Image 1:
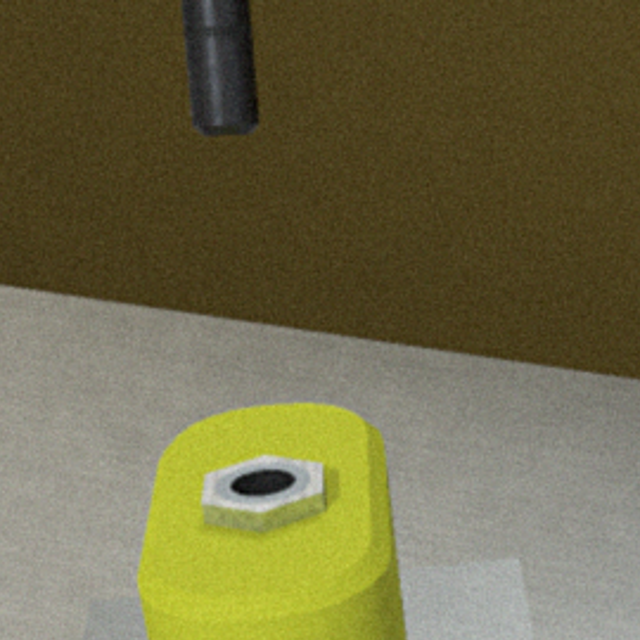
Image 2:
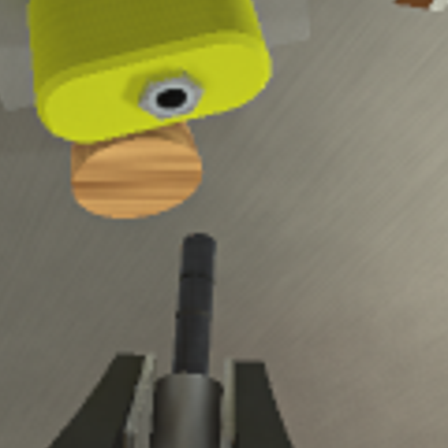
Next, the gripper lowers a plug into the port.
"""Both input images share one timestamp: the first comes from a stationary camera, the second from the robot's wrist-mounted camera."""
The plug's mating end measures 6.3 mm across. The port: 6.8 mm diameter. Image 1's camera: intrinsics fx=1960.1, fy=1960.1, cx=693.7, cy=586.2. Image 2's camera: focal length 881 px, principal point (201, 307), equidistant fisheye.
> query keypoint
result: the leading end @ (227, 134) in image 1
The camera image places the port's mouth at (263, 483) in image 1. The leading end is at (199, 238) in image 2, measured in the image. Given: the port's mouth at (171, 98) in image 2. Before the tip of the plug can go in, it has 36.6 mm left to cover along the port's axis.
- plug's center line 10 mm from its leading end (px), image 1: (217, 26)
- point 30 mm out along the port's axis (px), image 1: (221, 204)
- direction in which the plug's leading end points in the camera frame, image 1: [0.03, 0.97, 0.25]
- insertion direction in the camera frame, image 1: [0.03, 0.88, 0.48]
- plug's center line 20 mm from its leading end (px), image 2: (192, 334)
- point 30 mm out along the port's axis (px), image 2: (196, 213)
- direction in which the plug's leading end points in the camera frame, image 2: [0.06, -0.88, 0.47]
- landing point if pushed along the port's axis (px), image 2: (168, 95)
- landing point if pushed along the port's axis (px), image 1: (277, 479)
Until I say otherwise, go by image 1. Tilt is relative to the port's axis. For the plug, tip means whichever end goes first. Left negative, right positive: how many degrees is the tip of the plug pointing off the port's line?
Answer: -3°
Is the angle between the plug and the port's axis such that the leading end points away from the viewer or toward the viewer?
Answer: toward
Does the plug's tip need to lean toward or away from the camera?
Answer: It needs to lean away from the camera.
